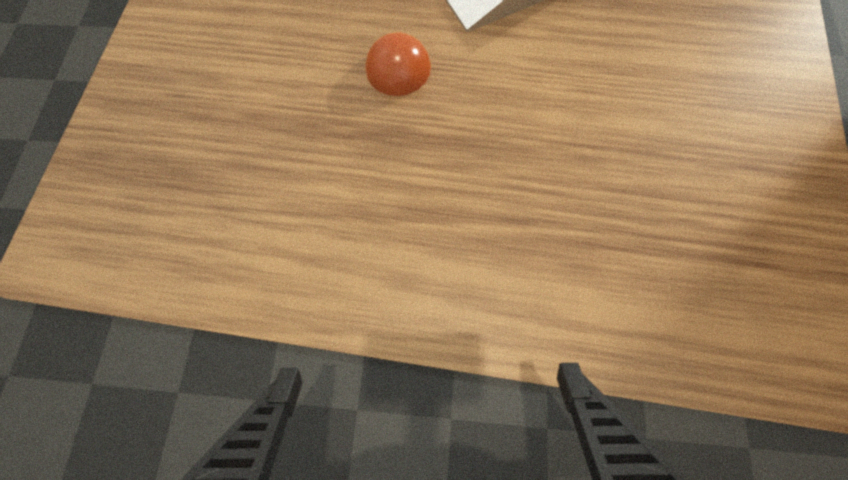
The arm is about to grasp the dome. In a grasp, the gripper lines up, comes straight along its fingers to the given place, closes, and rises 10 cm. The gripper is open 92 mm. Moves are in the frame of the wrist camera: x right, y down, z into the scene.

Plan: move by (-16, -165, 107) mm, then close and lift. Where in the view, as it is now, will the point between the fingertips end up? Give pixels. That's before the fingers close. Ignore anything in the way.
(399, 50)

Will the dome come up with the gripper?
No
